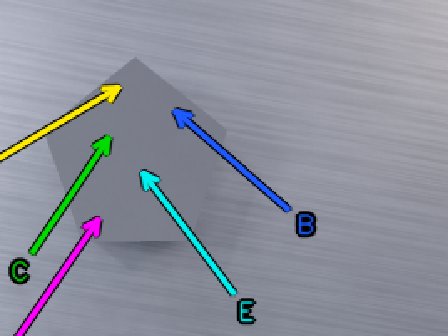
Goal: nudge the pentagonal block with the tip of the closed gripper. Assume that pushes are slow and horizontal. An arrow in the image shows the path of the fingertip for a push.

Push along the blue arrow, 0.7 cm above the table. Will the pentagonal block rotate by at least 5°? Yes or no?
Yes
